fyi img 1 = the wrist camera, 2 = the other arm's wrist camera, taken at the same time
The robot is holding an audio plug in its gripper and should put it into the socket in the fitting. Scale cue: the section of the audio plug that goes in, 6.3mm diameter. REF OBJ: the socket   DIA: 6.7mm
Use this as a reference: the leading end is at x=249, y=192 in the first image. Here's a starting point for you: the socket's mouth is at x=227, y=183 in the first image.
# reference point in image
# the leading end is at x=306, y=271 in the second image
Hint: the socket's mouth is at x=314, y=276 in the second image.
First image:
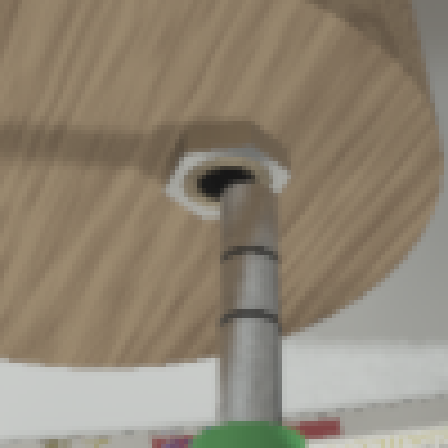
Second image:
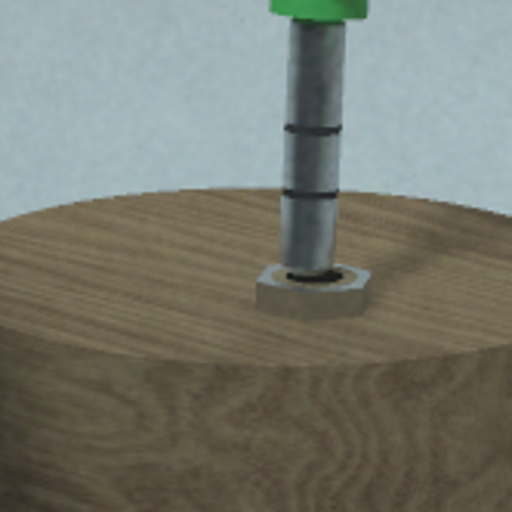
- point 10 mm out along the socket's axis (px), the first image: x=232, y=260
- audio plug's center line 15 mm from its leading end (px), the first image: x=249, y=311
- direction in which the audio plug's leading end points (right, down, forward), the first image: [0.04, -0.71, 0.71]
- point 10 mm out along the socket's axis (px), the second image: x=316, y=193
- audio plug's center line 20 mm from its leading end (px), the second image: x=314, y=101
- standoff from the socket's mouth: 1.2 mm
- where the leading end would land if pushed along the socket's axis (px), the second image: x=306, y=281
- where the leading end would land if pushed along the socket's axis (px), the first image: x=249, y=183
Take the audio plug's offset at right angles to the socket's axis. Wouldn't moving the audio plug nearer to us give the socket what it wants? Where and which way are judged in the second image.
No
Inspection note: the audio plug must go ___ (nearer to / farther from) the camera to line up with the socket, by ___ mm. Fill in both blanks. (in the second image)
Farther from, 2.2 mm
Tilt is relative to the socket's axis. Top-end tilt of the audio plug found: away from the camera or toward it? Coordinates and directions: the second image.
The top end is tilted 3° away from the camera.
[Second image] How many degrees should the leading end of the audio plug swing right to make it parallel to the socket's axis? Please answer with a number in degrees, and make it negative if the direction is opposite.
1
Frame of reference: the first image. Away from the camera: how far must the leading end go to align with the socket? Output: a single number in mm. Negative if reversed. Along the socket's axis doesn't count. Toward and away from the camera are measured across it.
-0.4
